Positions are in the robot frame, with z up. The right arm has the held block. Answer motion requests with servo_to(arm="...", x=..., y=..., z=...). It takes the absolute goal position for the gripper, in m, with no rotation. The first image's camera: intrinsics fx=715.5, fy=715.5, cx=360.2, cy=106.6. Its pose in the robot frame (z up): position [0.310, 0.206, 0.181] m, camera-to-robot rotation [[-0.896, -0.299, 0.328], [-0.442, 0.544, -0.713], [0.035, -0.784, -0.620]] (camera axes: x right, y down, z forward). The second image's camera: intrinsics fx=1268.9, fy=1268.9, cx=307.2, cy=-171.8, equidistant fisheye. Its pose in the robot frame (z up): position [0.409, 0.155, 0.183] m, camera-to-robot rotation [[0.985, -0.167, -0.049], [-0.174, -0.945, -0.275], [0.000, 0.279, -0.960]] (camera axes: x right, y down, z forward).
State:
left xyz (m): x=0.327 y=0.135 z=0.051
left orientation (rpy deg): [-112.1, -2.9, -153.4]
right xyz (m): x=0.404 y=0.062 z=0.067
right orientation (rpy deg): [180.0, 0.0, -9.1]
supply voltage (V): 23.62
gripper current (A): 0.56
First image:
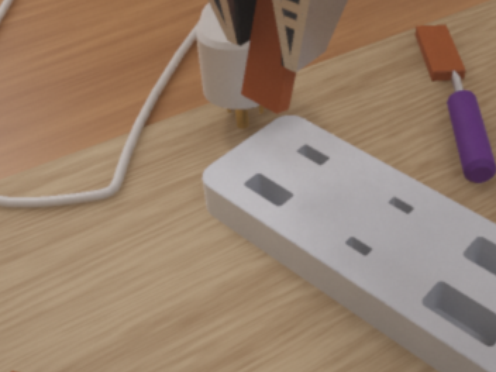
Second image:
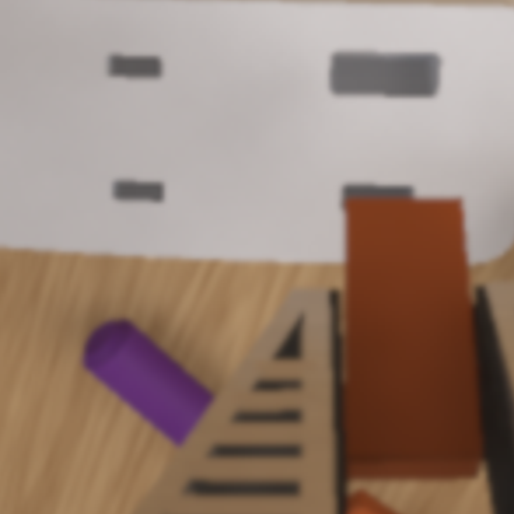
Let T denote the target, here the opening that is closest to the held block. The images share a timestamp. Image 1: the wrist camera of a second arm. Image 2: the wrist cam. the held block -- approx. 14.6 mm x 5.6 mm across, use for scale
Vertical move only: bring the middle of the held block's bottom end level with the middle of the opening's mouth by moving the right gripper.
servo_to(arm="right", x=0.404, y=0.062, z=0.032)
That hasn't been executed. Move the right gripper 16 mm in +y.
servo_to(arm="right", x=0.404, y=0.078, z=0.067)
